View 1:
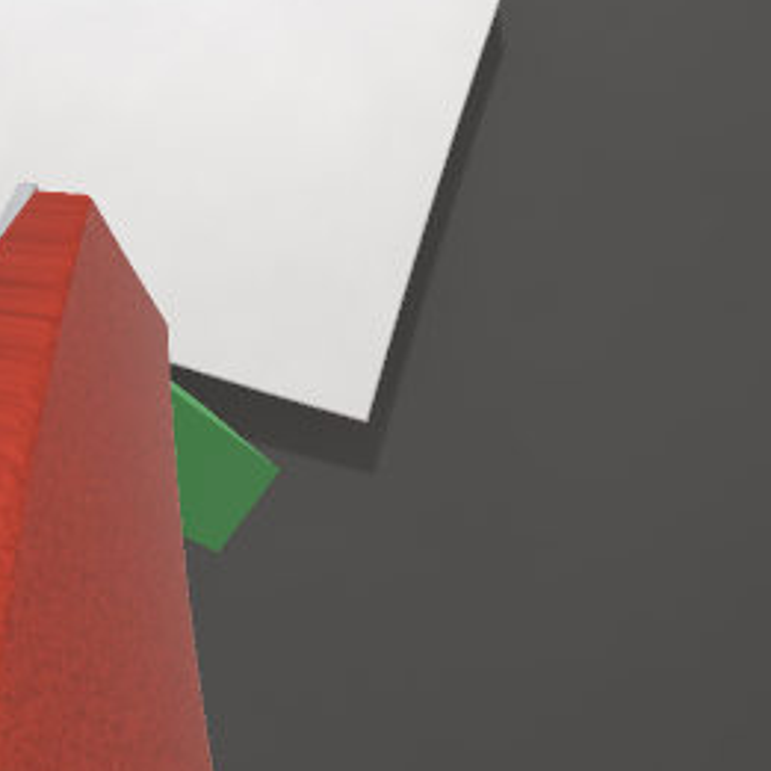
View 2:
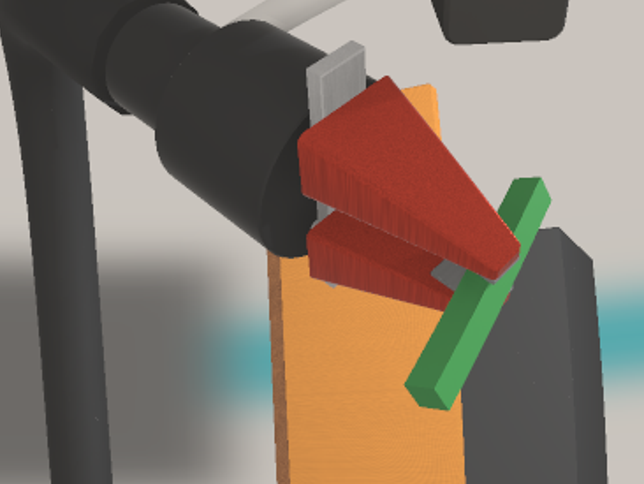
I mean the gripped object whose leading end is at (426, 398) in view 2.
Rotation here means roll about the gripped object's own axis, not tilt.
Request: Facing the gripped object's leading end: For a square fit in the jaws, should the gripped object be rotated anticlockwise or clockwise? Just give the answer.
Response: clockwise
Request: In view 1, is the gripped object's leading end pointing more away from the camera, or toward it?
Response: away
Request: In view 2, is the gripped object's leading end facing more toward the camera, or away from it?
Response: toward
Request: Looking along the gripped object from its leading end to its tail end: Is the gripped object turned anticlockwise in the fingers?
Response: yes
